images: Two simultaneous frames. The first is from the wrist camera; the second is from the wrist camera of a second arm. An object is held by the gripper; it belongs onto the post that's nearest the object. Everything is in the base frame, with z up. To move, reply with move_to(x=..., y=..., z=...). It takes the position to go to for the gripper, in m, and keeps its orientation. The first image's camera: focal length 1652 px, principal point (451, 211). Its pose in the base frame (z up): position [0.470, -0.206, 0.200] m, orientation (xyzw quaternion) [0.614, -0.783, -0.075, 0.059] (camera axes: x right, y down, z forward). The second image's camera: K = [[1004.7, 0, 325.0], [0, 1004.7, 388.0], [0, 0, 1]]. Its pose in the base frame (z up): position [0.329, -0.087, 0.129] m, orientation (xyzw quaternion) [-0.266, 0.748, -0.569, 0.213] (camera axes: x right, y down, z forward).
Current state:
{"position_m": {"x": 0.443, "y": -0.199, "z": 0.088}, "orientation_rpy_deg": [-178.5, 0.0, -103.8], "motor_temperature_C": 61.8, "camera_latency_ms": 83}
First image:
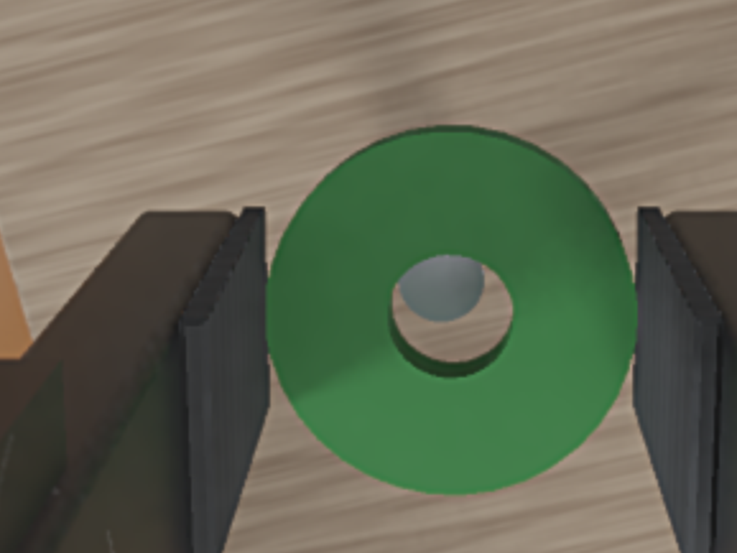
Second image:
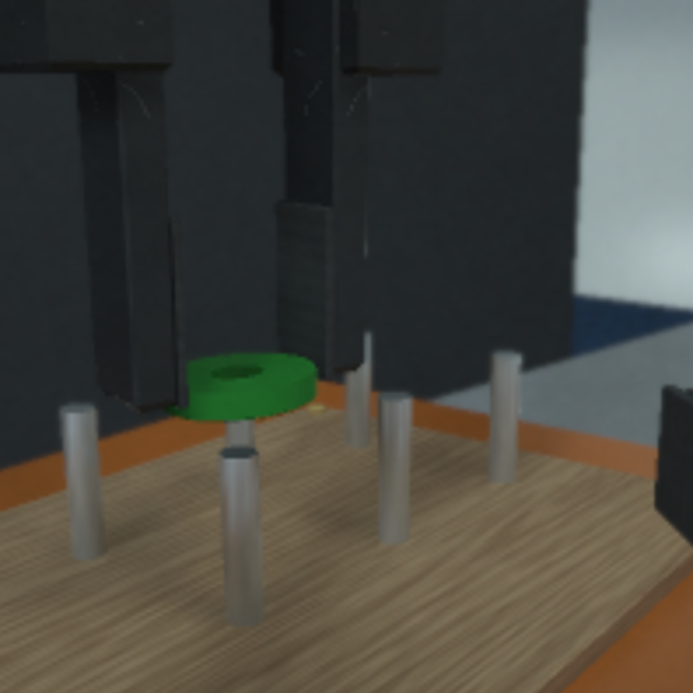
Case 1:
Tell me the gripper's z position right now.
0.088

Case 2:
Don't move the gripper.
move_to(x=0.443, y=-0.199, z=0.088)
